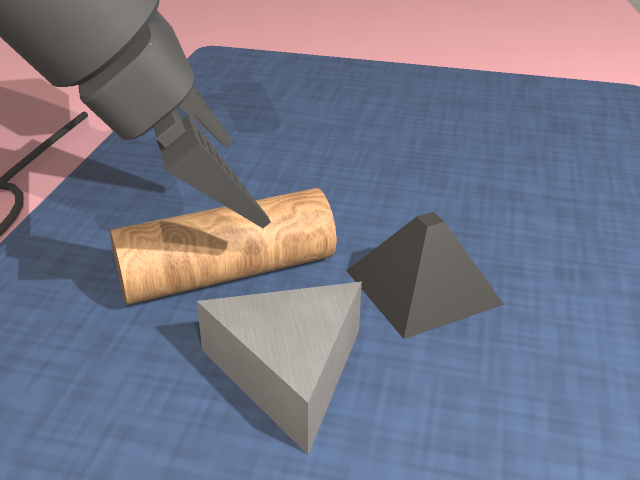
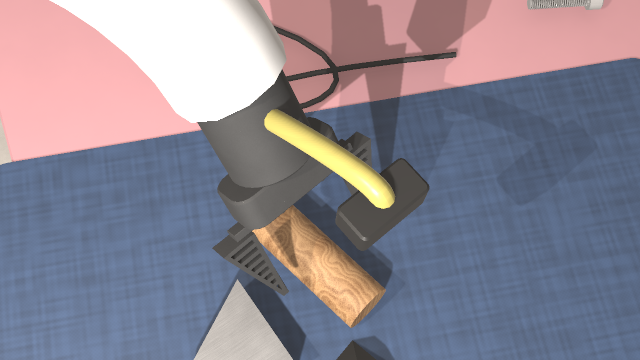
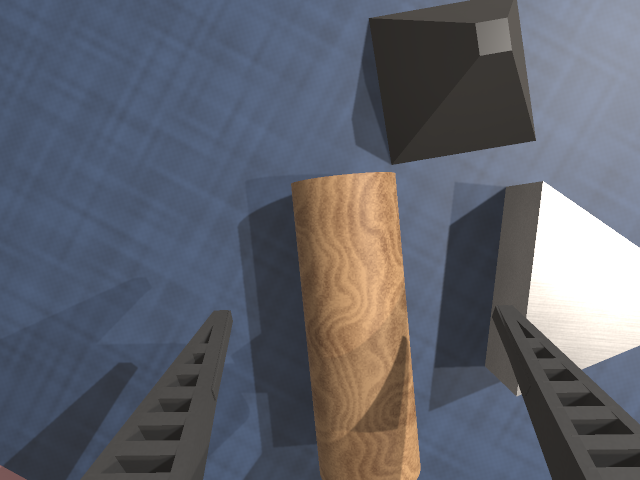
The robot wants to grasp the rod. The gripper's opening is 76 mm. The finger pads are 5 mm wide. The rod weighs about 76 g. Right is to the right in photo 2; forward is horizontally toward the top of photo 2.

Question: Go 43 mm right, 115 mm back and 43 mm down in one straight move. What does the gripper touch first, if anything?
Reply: Nothing
